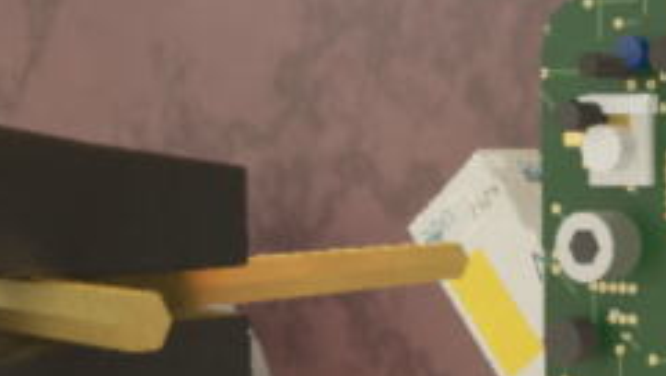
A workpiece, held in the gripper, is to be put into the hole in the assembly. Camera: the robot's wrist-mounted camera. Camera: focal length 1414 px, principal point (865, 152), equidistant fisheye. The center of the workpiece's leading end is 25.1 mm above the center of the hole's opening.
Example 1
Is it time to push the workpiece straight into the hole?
Yes. It's lined up and straight, so guide it straight in.
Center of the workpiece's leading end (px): (455, 259)
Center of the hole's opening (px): (583, 247)
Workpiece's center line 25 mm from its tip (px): (293, 275)
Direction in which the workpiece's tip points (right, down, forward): [0.40, 0.00, 0.91]
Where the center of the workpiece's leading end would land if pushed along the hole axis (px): (583, 247)
